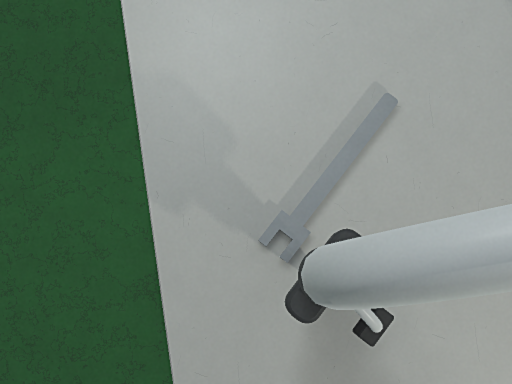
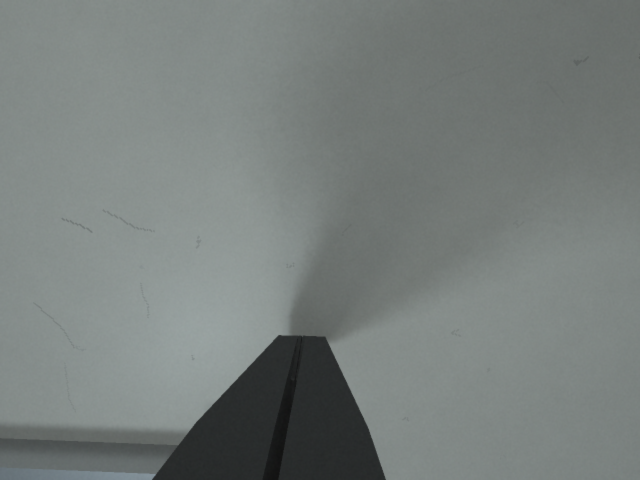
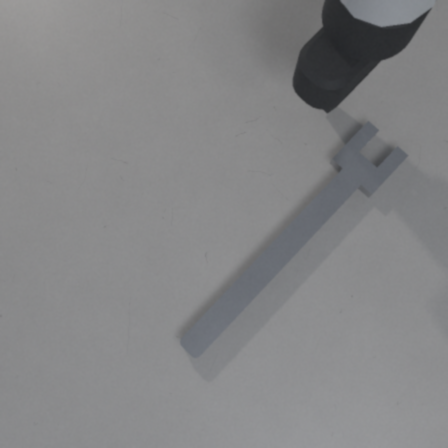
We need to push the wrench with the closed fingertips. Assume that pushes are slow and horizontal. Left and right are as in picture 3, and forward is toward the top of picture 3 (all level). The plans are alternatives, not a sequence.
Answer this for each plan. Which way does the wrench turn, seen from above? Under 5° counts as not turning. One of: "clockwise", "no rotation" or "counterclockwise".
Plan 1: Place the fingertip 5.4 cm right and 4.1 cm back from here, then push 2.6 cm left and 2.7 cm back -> no rotation
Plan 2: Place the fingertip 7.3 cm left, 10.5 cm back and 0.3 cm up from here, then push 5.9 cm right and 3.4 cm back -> no rotation
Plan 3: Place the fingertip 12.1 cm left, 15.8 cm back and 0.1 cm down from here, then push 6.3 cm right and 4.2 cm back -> counterclockwise
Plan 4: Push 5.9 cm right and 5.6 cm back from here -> clockwise
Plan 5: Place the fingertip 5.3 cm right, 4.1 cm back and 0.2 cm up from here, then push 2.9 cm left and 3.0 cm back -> no rotation
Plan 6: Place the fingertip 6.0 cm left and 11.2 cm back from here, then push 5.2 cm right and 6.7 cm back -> counterclockwise
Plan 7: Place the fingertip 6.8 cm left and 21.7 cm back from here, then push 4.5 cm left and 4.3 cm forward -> clockwise
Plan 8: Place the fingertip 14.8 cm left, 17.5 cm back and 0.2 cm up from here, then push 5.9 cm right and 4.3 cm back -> counterclockwise
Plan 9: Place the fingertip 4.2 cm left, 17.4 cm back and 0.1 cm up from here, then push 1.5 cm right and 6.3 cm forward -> no rotation
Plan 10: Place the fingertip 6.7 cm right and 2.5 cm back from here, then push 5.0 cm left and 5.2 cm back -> no rotation
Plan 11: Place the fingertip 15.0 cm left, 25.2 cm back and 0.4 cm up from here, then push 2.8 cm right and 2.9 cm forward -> no rotation
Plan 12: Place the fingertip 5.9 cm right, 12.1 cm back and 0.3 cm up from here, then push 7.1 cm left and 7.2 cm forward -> counterclockwise
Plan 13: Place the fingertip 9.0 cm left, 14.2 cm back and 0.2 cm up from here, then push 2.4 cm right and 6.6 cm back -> counterclockwise
